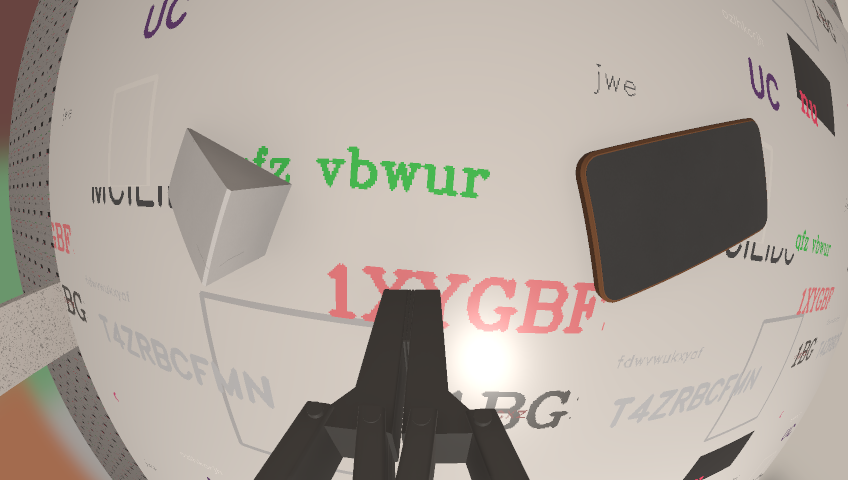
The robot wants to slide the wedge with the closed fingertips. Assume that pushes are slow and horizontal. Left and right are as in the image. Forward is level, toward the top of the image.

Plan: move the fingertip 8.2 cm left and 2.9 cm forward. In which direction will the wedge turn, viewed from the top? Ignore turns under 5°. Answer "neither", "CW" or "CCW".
CW
